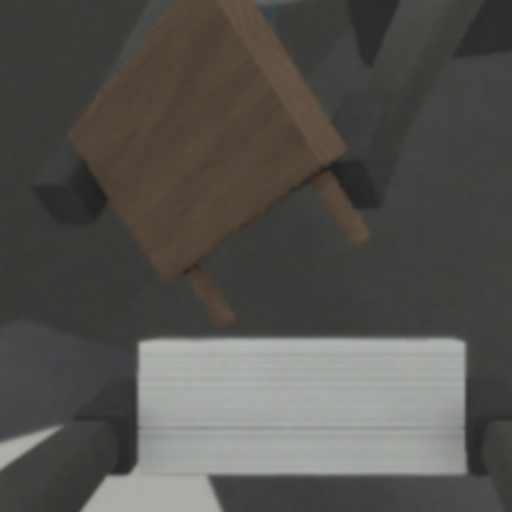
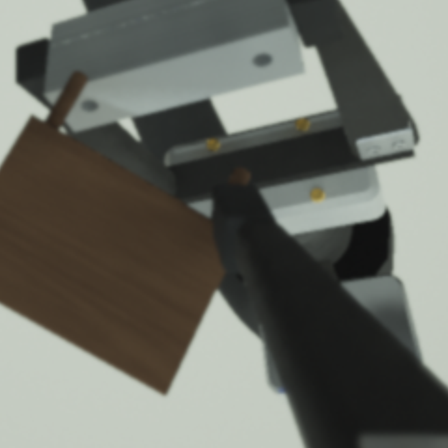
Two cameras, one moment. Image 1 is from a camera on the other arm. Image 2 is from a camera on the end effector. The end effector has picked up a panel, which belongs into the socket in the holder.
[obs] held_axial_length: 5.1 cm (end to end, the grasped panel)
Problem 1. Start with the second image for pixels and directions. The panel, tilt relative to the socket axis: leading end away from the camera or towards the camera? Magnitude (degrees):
17° towards

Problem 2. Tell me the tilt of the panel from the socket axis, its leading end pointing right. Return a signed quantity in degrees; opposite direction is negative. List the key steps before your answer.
Leading end at (163, 122)
50 mm back along its center line: (52, 328)
If it were straight, that would be at (170, 343)
The difference has a component of 124.0 px left
At about 5.17 px/mm, that's 124.0 / 5.17 = 24.0 mm
Its tail end leans asin(24.0 / 50) = 29° that way, so its leading end points right
Answer: 29

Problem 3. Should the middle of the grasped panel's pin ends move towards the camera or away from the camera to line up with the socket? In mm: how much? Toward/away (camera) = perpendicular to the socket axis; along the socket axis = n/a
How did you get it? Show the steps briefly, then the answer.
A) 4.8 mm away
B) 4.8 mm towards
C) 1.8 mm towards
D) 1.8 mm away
The second image: leading end at (163, 122), socket at (172, 84)
The first image: leading end at (289, 288), socket at (304, 340)
Let g be the gap along the axis, d the offset away from the second image's camera, and s the offset to the right in the second image
s ≈ -2.3 mm
In the second image it looks 8.7 mm out along the axis: 0.76 g + 0.65 d + 0.01 s = 8.7
In the first image it looks 9.9 mm out along the axis: 1.0 g - 0.04 d - 0.02 s = 9.9
Solving: g = 9.9 mm, d = 1.8 mm
Answer: C

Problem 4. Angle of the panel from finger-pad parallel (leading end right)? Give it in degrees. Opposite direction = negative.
27

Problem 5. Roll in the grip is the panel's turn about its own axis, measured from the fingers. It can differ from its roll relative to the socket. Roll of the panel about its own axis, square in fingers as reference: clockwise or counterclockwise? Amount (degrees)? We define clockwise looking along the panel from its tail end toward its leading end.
14° clockwise

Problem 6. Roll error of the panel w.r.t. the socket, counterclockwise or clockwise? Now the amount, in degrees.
42° clockwise

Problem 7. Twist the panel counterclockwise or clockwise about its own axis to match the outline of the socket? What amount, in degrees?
42° counterclockwise

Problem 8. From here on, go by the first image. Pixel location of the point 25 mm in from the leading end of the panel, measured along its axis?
(217, 177)

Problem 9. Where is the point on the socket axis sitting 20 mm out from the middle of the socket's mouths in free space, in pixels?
(304, 236)

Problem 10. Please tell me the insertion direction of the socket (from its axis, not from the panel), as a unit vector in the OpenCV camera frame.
[0.00, 1.00, -0.02]

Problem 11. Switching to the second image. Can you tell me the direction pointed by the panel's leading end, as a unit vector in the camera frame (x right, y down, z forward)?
[0.47, -0.83, 0.30]

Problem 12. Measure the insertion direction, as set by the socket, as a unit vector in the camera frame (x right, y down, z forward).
[0.00, -0.78, 0.63]

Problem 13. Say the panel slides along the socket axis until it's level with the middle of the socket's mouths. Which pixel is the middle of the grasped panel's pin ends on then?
(162, 89)

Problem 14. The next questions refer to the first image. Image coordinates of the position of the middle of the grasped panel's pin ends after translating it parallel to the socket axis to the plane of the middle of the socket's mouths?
(289, 340)

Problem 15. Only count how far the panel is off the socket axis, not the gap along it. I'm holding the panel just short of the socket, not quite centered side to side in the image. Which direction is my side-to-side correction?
Rightward.

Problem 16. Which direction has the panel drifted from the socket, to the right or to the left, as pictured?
It has drifted to the left.
